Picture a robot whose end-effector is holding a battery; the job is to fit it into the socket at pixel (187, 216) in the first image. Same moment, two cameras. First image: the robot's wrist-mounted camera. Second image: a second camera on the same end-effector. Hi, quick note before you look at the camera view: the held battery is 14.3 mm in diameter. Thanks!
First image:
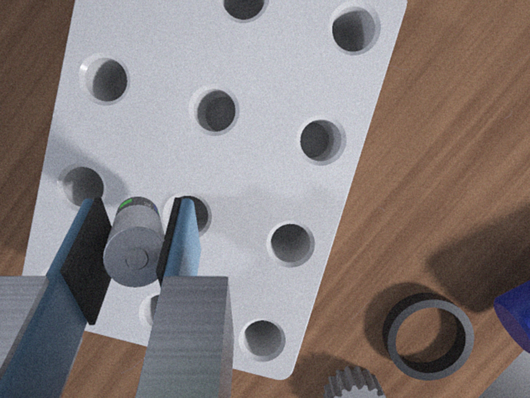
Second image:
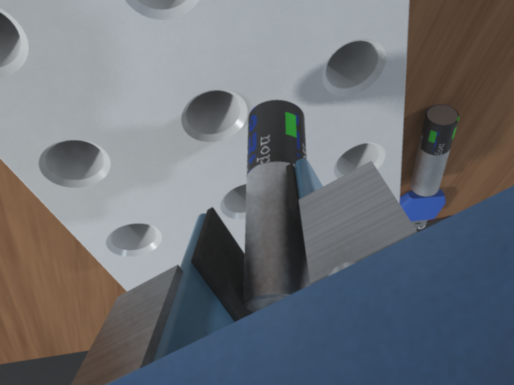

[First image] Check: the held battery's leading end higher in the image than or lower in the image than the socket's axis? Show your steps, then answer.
Tip at (137, 216), socket at (187, 216)
Gap along the axis ≈ 10.5 mm
Pushed straight in, it lands at (146, 211)
Its miss has a component of 5.1 px toward the top of the picture
Scale that way ≈ 2.65 px/mm
Offset = 5.1 / 2.65 = 1.9 mm
Final answer: higher
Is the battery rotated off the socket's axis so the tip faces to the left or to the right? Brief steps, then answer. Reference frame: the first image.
Tip at (137, 216)
50 mm back along its center line: (137, 257)
If it were straight, that would be at (66, 260)
The difference has a component of 66.6 px to the right
At about 4.47 px/mm, that's 66.6 / 4.47 = 14.9 mm
Its rear end leans asin(14.9 / 50) = 17° that way, so its tip points to the left
Final answer: left
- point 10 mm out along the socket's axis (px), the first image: (181, 221)
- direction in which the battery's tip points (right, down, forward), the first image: [-0.30, -0.14, 0.94]
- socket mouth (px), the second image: (214, 116)
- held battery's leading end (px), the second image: (276, 118)
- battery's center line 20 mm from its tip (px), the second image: (277, 183)
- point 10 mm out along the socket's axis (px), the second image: (222, 141)
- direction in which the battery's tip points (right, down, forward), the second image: [0.01, -0.85, 0.53]
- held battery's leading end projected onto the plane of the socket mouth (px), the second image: (265, 93)
